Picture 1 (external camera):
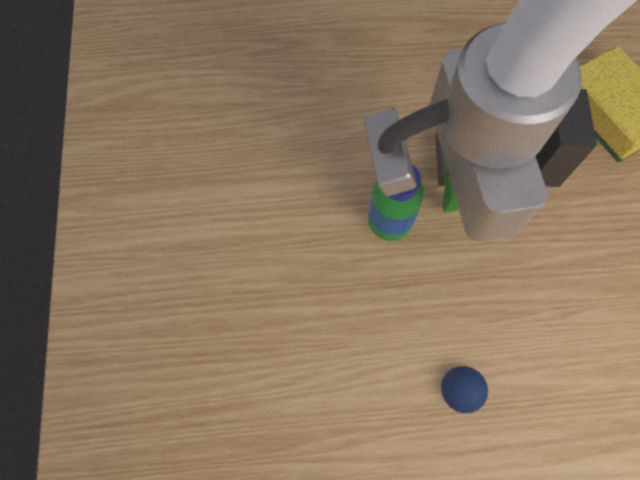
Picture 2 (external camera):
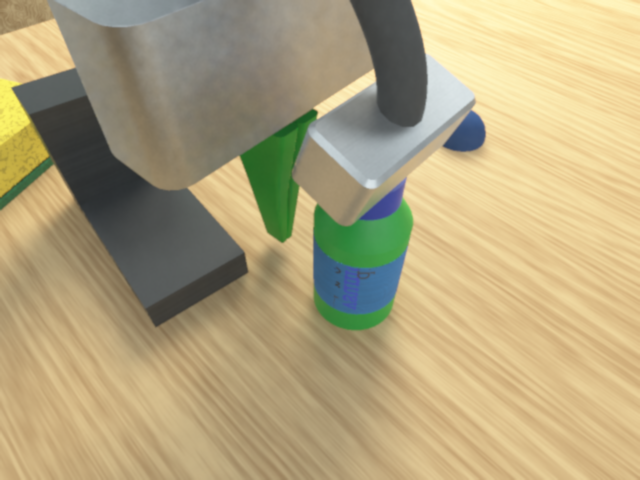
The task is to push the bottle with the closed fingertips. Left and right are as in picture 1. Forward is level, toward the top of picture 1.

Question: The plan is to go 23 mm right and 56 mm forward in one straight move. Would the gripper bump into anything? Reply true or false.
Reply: true
